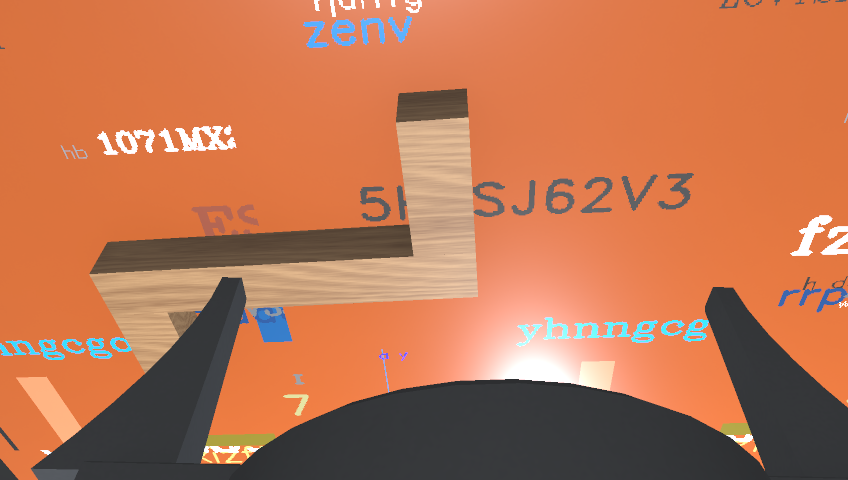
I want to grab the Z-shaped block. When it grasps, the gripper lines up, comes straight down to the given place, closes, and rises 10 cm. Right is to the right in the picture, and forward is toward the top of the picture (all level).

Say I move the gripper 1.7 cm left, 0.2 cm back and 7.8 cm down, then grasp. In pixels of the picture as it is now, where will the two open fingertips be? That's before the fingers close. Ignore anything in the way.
(246, 105) and (569, 111)

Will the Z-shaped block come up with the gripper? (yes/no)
yes
